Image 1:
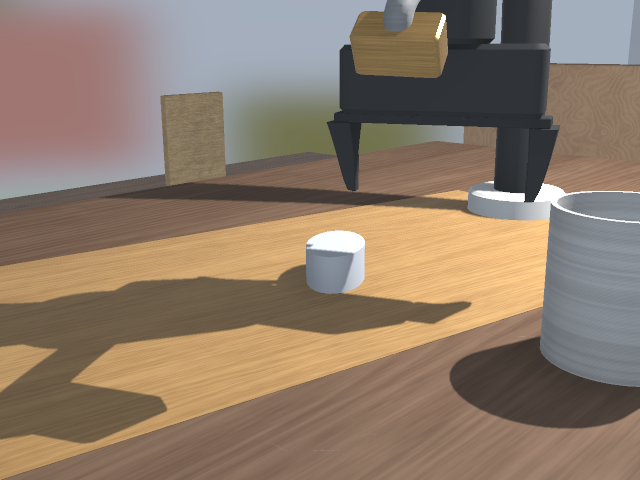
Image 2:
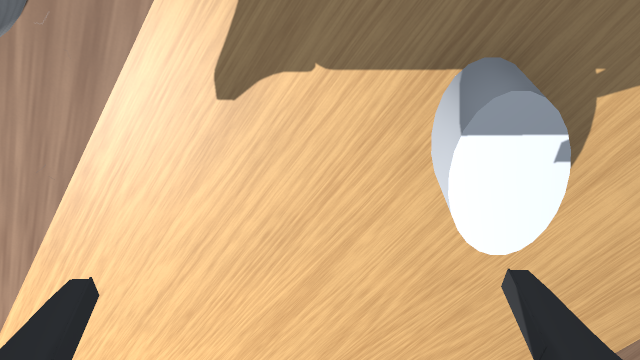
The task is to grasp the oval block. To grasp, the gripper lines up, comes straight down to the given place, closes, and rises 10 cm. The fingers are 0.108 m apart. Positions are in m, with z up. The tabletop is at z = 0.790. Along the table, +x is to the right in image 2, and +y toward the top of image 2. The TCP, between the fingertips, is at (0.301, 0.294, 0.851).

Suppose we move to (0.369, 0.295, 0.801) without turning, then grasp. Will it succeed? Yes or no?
Yes

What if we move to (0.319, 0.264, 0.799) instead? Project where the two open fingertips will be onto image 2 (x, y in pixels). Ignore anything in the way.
(209, 231) and (483, 226)

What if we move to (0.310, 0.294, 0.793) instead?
(177, 159) and (473, 156)

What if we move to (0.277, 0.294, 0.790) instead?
(85, 157) and (380, 153)

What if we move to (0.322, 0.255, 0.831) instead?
(210, 312) and (515, 305)
